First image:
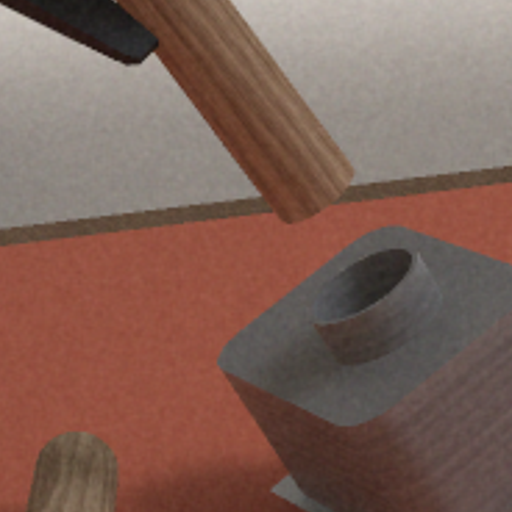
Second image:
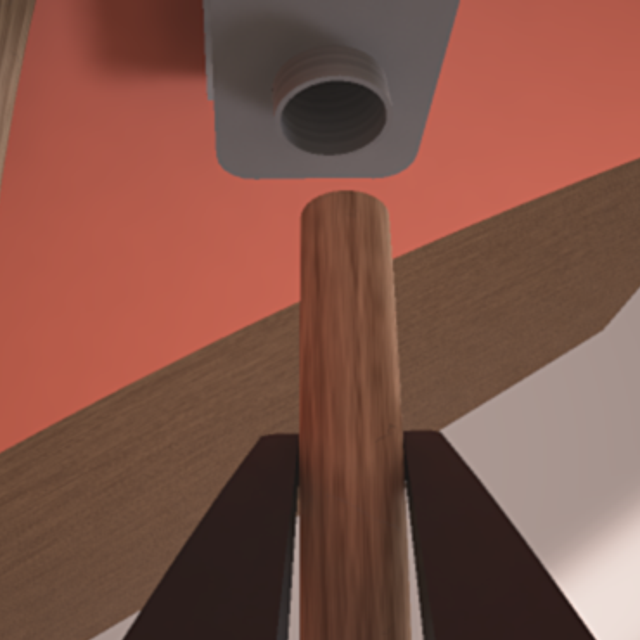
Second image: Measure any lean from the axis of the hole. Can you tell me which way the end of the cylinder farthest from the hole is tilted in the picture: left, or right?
Left
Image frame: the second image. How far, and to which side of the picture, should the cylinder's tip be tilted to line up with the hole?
4° to the left
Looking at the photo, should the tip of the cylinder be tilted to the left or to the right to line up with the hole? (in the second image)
To the left.
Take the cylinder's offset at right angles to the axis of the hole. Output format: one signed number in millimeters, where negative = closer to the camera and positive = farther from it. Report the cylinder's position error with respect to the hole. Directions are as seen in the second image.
5.3
